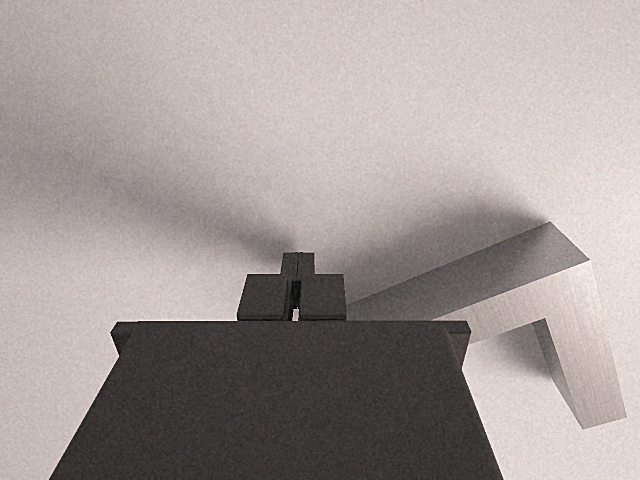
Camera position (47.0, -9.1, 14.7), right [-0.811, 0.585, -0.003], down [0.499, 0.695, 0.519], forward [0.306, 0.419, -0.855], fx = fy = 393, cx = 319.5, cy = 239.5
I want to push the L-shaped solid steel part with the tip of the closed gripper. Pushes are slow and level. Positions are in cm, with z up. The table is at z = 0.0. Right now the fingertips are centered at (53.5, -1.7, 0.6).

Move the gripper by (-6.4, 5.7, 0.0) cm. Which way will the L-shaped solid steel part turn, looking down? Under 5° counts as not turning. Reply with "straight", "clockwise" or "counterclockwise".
straight

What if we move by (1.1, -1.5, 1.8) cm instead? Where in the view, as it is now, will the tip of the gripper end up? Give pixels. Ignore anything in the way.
(249, 281)
